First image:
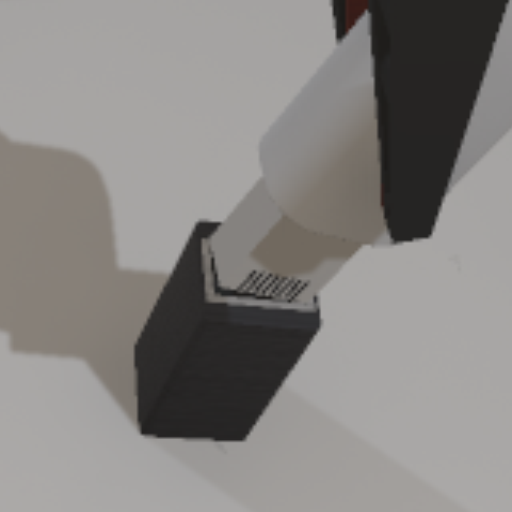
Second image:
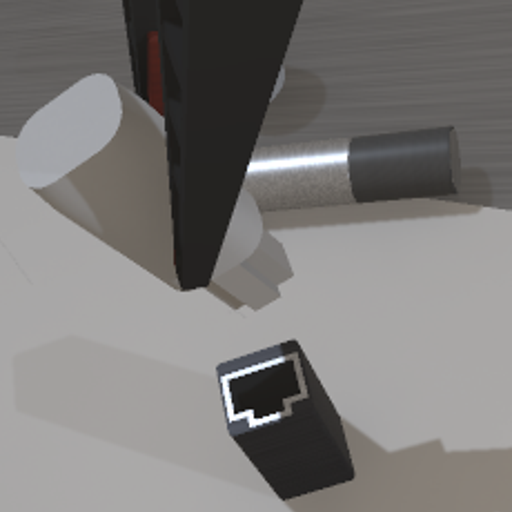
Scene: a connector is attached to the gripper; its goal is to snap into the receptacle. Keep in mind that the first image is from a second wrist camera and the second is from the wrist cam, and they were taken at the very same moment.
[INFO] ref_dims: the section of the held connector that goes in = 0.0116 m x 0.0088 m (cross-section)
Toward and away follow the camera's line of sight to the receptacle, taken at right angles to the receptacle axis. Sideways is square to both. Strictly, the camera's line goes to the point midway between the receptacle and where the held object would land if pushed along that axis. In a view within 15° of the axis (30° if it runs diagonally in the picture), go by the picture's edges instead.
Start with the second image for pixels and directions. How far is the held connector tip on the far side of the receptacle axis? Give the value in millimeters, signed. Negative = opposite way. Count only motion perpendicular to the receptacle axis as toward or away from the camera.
8.4

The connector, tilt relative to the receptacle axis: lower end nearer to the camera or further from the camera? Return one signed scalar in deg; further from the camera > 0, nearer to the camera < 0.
1

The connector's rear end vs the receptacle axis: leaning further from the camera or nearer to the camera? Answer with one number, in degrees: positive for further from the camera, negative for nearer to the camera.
-1

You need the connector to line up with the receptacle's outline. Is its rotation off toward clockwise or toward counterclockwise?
It's off toward counterclockwise.

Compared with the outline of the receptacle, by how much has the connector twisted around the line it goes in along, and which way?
Anticlockwise, 4°.

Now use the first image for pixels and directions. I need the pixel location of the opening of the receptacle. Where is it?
(258, 275)

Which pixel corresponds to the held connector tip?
(257, 272)

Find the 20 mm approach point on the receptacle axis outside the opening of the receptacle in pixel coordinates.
(313, 181)

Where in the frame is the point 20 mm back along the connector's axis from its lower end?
(356, 162)

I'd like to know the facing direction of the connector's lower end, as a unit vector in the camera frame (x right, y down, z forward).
[-0.57, 0.57, 0.60]

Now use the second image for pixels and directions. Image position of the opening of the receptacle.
(263, 386)

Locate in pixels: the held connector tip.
(259, 278)

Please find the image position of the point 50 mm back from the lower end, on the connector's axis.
(68, 132)

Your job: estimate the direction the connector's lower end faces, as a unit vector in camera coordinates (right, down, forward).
[0.54, 0.35, 0.76]

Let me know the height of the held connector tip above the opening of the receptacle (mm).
15.9 mm

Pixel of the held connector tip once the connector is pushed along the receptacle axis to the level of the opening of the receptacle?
(286, 325)

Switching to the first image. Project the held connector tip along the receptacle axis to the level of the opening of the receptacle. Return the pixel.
(216, 344)

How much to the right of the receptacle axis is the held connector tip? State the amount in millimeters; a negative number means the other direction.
-0.2
